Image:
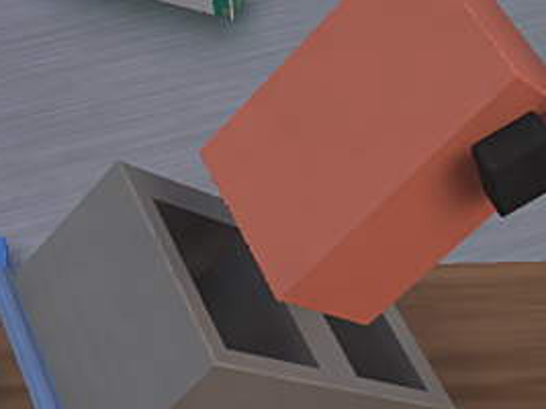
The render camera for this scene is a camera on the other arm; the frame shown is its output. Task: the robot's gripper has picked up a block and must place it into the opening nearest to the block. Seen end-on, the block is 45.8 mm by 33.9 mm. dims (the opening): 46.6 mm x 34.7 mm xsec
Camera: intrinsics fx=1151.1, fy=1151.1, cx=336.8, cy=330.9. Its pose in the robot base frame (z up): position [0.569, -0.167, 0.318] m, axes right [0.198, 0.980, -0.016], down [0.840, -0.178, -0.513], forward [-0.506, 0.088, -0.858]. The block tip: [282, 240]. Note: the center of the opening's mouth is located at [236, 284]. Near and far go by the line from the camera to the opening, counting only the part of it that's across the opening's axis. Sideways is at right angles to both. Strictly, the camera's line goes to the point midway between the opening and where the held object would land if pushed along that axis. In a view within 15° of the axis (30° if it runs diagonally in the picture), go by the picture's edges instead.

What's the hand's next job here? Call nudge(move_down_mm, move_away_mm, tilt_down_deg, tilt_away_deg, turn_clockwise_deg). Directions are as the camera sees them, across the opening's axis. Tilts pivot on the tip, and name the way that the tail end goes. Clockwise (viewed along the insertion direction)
nudge(-0.2, 0.1, 0, 0, 0)
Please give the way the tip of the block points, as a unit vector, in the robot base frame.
[0.18, -0.75, -0.64]
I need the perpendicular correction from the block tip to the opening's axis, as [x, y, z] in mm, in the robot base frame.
[-0.2, 0.0, 0.0]
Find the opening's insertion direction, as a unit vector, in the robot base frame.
[0.18, -0.75, -0.64]
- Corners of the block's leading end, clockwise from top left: [200, 154], [287, 190], [363, 324], [276, 300]
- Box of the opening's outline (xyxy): [151, 197, 320, 369]
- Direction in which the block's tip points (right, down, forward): [-0.69, 0.61, 0.39]
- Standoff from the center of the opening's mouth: 17 mm
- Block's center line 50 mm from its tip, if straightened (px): [434, 93]
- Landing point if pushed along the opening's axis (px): [237, 284]
